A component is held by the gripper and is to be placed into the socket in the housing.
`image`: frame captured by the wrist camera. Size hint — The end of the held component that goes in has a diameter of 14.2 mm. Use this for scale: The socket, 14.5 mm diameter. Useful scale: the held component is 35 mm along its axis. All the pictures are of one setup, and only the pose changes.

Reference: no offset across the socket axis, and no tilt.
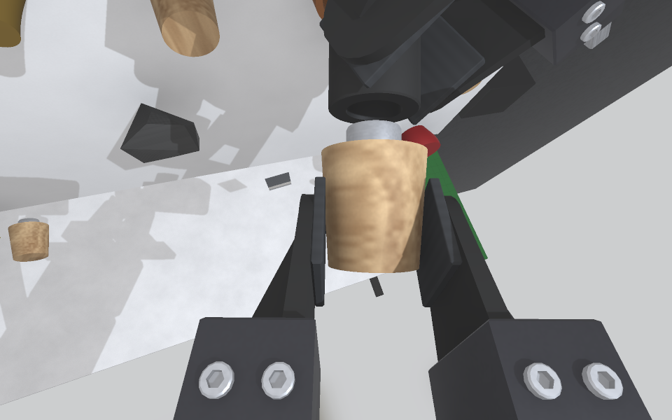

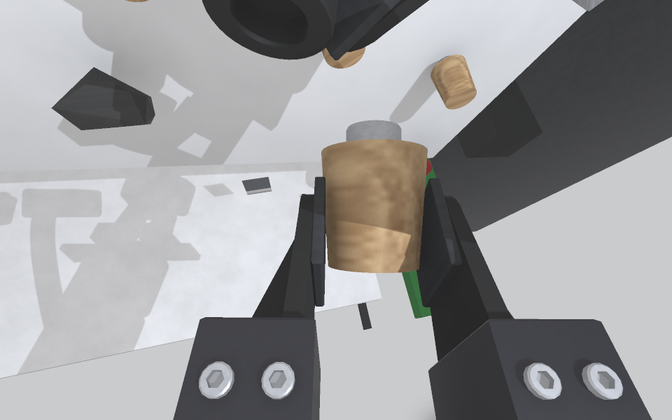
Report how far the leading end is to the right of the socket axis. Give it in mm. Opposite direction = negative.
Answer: 25.2
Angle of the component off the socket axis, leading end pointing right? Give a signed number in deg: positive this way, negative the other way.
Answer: -7
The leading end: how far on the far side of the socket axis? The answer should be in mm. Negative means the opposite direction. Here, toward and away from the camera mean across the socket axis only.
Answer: 23.2
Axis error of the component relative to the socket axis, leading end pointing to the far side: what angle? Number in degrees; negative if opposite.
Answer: -4
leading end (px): [373, 128]
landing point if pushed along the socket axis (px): [376, 102]

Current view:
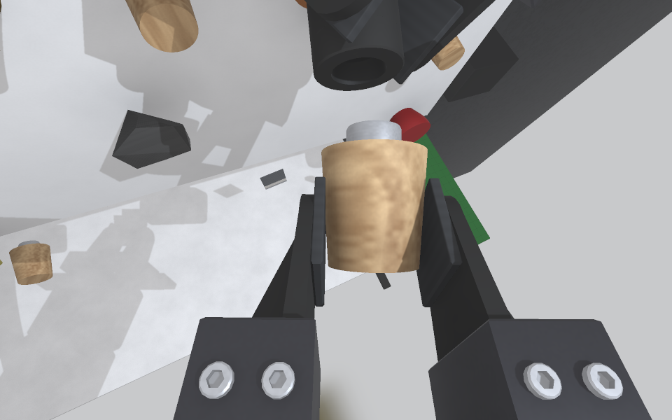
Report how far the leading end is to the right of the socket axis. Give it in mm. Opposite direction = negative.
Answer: 2.3
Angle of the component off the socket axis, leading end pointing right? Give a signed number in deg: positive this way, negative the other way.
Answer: 6
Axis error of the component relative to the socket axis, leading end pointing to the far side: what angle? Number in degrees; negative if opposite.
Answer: 1
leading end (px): [373, 128]
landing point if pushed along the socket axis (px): [367, 71]

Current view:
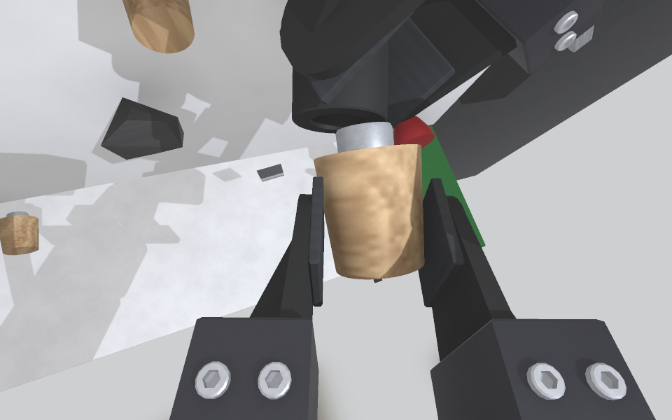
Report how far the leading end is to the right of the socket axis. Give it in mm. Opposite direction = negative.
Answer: 6.0
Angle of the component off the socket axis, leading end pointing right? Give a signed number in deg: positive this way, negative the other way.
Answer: -8
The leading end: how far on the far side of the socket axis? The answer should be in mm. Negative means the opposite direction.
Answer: 0.5
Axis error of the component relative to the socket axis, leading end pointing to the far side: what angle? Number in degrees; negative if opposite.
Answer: -5
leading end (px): [363, 128]
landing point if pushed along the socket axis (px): [363, 123]

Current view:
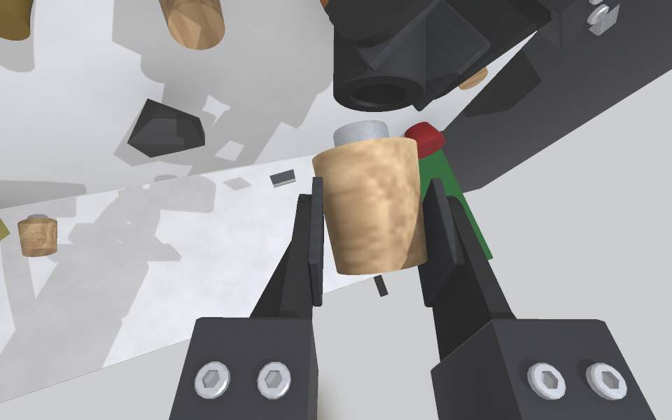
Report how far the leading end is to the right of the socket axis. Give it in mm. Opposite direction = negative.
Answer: -4.8
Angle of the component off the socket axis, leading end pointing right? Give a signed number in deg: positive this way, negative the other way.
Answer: -9
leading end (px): [359, 129]
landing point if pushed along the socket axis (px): [359, 96]

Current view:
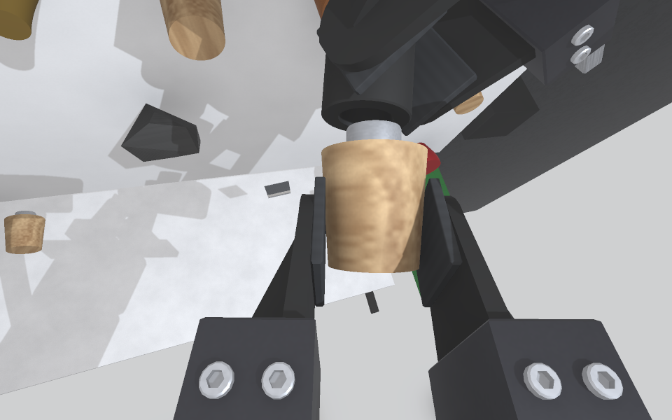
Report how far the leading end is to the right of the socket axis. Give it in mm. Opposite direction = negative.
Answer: 2.2
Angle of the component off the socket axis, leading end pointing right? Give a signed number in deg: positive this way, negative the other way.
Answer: -3
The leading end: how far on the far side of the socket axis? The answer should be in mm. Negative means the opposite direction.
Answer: -1.0
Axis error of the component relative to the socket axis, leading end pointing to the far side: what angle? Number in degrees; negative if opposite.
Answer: -3
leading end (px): [373, 128]
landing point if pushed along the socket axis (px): [374, 118]

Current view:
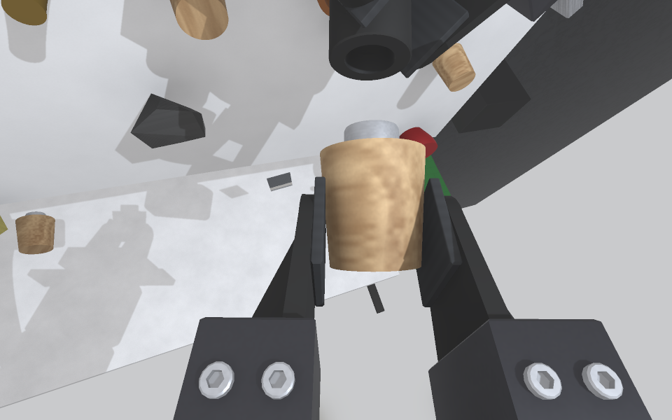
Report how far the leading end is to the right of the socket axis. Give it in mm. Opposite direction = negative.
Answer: 0.3
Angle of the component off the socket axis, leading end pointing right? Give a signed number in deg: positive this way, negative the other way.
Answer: -1
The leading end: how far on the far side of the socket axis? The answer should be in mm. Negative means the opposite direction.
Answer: -6.2
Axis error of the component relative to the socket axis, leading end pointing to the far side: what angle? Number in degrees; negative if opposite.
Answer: -2
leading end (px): [371, 129]
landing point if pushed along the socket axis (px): [370, 47]

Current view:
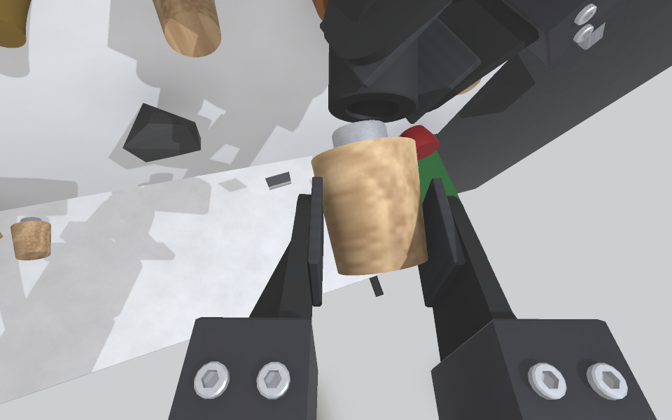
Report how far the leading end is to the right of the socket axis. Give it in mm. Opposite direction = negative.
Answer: -3.7
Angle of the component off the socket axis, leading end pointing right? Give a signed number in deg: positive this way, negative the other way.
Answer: -10
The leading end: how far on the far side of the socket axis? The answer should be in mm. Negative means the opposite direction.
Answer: -2.3
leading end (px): [358, 129]
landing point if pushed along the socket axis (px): [358, 107]
